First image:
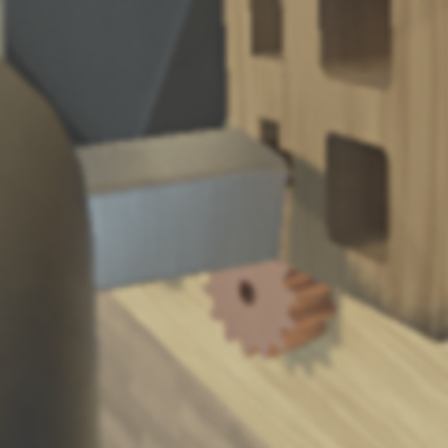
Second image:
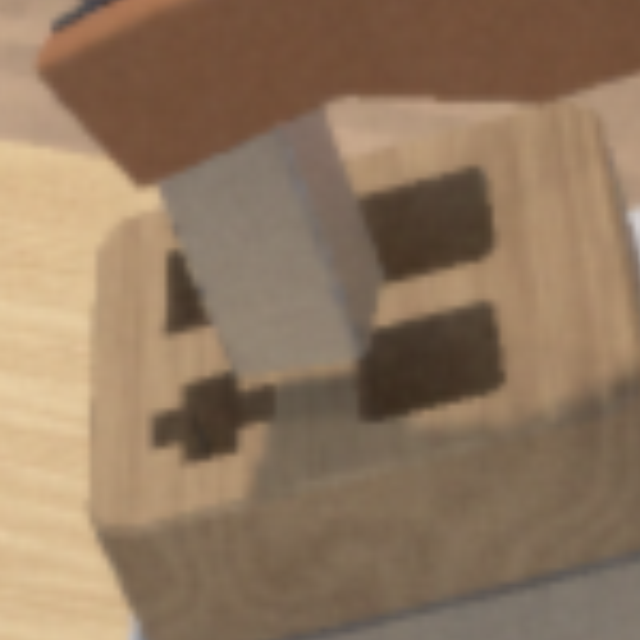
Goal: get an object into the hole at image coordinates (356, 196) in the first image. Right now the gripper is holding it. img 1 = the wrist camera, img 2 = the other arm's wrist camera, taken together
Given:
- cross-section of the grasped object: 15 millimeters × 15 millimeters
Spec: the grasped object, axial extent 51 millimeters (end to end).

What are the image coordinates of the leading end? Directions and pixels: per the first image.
(257,193)

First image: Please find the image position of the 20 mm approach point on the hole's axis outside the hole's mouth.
(222,218)

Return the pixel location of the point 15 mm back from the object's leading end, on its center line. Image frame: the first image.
(157,208)

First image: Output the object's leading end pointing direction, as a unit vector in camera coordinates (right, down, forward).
[0.94, -0.12, 0.31]

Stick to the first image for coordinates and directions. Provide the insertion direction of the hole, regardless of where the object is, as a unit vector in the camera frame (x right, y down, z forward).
[0.94, -0.12, 0.31]

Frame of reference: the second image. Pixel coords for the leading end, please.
(307,321)

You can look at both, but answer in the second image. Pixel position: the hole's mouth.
(427,361)

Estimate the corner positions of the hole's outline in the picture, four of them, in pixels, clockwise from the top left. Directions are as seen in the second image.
(352,334), (494,297), (506,389), (359,427)

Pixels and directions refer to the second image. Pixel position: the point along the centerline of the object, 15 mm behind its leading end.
(264,209)

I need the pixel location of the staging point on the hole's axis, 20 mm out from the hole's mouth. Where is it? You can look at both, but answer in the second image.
(375,214)

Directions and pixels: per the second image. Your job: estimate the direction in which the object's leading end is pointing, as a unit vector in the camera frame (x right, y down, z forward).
[0.27, 0.74, 0.61]

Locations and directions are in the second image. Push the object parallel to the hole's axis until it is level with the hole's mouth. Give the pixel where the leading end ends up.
(333,388)

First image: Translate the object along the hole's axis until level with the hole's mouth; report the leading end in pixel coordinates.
(316,184)

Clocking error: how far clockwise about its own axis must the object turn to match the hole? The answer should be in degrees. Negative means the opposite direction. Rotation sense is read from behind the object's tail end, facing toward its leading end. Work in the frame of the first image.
-10

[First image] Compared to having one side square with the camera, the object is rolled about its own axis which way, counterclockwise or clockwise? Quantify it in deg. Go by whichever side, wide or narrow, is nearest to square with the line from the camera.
26° clockwise

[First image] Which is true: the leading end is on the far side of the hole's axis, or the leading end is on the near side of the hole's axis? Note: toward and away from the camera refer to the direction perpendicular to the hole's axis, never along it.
Far side

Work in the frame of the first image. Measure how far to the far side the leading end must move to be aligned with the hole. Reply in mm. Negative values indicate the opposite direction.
-10.1

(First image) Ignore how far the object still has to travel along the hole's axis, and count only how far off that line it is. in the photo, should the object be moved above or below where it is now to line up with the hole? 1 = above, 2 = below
2

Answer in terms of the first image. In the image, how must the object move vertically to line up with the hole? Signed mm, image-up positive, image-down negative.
-2.5 mm

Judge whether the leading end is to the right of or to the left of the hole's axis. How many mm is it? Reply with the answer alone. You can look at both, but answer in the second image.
10.4 mm left

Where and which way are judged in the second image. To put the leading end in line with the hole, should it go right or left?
Right
